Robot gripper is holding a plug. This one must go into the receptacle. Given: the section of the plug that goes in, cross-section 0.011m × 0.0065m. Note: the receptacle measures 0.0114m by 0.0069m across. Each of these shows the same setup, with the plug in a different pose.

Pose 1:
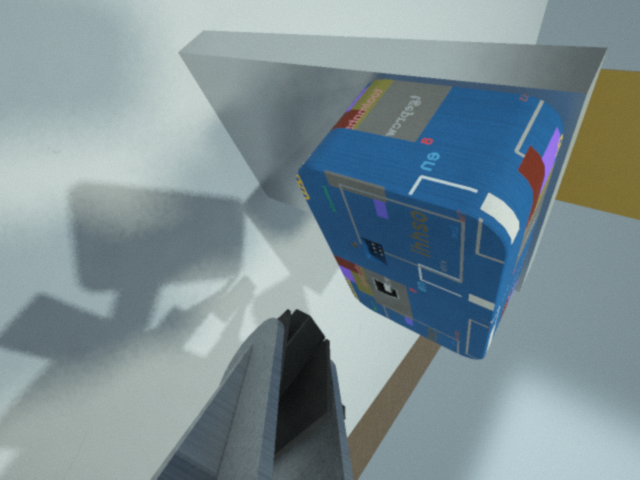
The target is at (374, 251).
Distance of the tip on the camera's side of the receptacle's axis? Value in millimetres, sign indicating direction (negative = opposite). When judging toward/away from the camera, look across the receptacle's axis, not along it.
-12.7

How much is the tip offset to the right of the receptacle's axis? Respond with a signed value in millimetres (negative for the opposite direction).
-4.0

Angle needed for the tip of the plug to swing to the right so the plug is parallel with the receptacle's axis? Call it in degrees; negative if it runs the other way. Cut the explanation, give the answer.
-5

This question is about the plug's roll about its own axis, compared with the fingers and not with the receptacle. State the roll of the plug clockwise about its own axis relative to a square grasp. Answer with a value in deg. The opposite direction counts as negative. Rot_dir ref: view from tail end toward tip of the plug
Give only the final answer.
25

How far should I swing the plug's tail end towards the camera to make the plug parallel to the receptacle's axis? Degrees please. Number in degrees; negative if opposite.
-6

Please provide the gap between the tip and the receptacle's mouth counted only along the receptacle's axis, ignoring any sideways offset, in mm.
23.9 mm

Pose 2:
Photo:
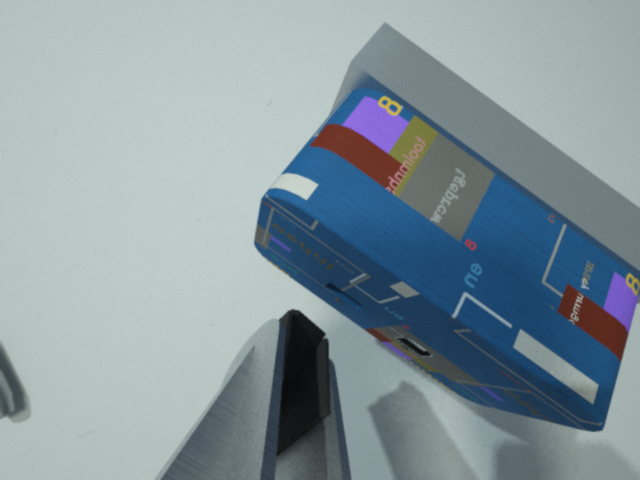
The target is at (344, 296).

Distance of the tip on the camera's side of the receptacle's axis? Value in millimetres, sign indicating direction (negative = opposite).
-9.3

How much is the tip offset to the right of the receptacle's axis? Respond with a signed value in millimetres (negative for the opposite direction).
-4.7

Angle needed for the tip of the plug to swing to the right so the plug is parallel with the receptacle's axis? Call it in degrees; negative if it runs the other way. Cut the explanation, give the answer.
-3

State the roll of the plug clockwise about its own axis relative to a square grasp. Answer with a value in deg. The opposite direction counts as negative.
0

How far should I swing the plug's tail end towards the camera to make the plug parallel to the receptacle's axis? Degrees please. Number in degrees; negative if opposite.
0

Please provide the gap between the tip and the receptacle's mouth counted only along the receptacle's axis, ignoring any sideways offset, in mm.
9.1 mm

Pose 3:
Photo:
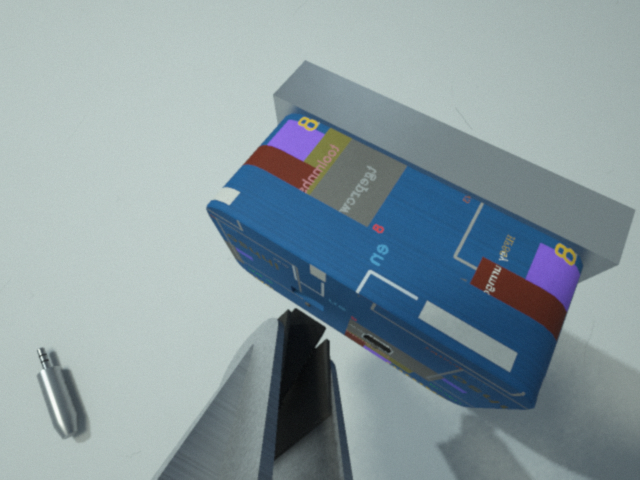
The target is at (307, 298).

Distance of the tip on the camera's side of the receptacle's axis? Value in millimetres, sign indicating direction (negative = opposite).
-2.6

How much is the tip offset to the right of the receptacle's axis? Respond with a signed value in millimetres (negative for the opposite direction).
4.1

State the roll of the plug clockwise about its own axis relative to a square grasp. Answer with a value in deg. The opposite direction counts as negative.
-25

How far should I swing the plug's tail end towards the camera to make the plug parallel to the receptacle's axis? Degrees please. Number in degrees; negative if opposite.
-19

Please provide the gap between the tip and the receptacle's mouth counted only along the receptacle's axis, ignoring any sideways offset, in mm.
4.8 mm

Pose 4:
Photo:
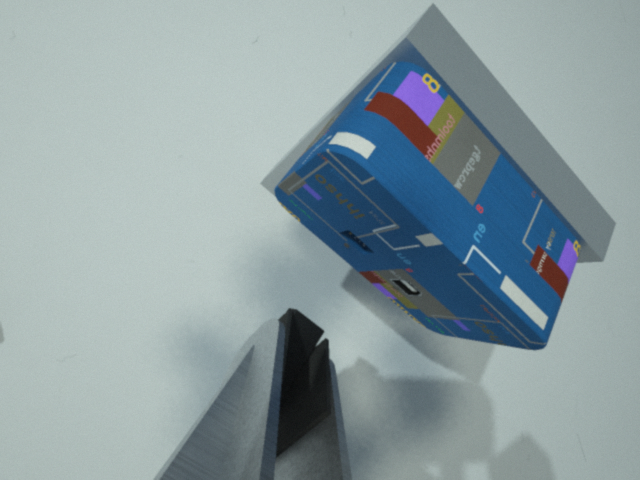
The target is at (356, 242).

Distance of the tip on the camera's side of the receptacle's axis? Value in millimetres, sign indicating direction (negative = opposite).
0.0

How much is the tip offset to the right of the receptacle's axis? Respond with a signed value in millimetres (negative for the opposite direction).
0.0

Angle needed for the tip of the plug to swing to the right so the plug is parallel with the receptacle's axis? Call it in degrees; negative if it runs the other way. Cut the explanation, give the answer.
0

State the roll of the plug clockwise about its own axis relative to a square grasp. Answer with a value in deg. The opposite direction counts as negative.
0

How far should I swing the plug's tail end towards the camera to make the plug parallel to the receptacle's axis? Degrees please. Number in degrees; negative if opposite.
0

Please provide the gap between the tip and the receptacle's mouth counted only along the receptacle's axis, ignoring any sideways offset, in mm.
28.2 mm

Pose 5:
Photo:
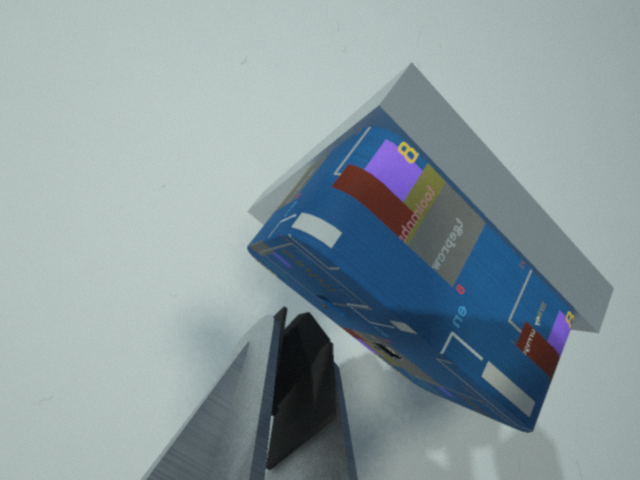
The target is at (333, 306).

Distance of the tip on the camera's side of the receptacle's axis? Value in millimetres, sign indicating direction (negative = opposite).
-3.0

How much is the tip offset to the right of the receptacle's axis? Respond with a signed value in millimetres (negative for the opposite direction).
-1.3

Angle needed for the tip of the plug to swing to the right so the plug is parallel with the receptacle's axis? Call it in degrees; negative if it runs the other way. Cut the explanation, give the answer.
-8

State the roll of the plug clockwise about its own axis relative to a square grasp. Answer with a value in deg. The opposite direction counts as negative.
2

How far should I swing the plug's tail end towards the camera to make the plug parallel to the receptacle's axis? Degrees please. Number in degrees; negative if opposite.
-20

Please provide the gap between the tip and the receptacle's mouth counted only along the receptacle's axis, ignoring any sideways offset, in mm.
7.4 mm
